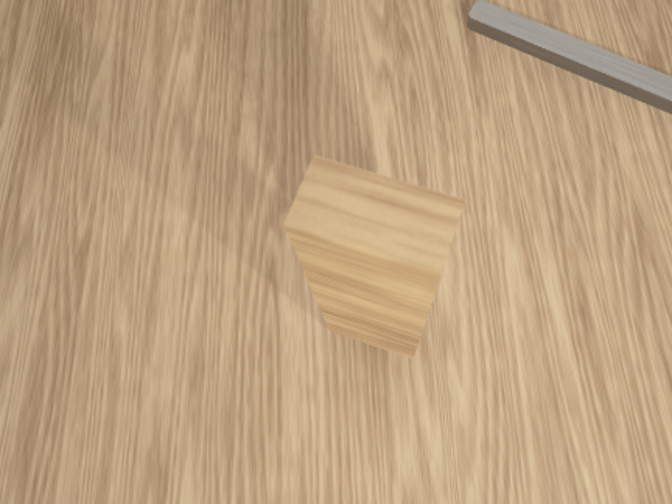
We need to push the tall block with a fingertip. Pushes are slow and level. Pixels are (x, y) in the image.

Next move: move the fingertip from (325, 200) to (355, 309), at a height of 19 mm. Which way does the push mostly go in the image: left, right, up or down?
down

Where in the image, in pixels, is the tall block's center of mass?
(376, 284)

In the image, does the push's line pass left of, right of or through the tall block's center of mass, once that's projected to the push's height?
Left of it

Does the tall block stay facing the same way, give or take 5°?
No.
